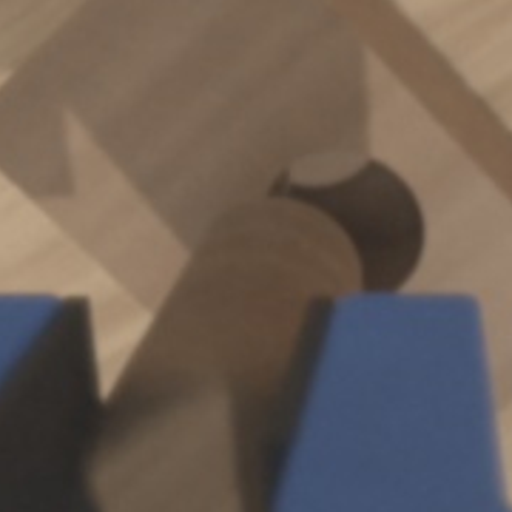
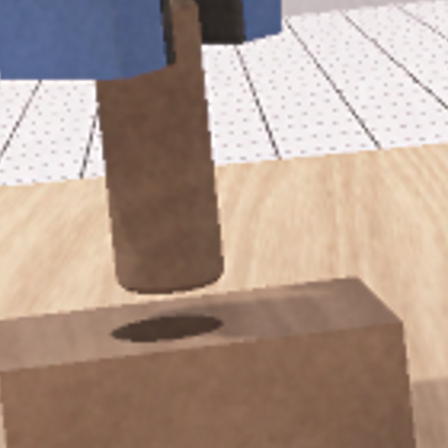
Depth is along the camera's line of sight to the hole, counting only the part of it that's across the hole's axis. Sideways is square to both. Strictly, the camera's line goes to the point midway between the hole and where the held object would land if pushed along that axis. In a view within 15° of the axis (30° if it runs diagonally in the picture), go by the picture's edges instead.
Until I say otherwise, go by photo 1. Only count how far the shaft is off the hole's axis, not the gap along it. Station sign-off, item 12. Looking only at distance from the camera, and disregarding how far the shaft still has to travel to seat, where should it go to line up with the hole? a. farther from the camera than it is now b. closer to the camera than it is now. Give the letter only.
b
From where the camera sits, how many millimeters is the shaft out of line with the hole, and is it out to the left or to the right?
3 mm, to the left
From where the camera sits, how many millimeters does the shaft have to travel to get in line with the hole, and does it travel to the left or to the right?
3 mm, to the right
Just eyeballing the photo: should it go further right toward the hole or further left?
It should go further right.
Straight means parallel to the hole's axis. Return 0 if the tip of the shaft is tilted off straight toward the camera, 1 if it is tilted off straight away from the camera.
1
